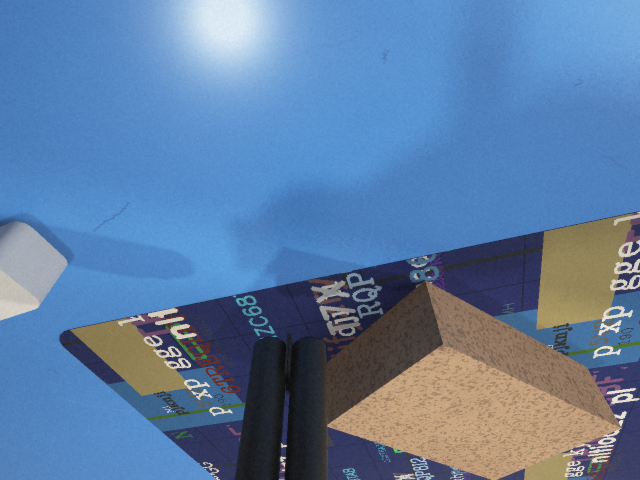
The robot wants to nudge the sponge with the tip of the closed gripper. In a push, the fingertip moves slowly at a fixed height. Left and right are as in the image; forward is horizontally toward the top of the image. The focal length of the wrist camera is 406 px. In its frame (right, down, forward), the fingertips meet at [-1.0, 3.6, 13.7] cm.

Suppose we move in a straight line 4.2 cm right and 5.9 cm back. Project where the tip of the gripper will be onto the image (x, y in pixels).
[393, 427]

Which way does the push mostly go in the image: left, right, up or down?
right

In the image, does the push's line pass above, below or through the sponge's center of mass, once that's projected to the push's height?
Below it

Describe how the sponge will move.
It slides, and turns counterclockwise by about 20° (seen from above).

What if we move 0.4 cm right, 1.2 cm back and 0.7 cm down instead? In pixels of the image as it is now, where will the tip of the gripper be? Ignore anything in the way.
[303, 349]

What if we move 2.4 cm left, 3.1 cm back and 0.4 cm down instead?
[234, 384]

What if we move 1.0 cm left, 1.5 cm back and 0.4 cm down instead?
[264, 361]

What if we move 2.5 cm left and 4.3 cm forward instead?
[190, 250]
